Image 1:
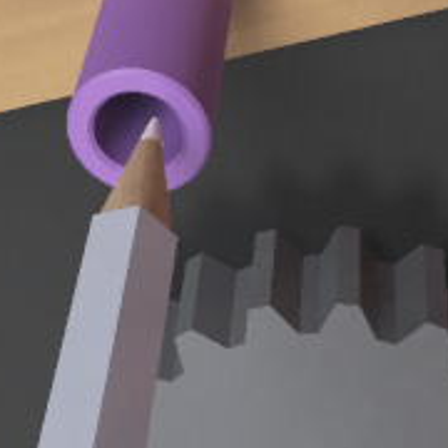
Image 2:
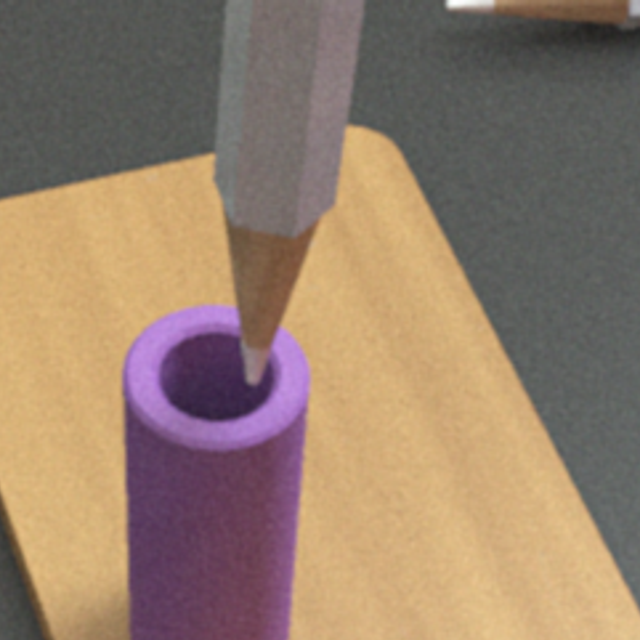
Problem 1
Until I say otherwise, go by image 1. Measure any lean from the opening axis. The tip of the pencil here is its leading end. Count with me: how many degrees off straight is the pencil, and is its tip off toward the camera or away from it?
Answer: 2 degrees, away from the camera.
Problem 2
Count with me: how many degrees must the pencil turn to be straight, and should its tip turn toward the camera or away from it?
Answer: 2 degrees, toward the camera.
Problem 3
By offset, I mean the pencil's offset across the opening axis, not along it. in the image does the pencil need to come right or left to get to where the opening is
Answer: left
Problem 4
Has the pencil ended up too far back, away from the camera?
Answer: No
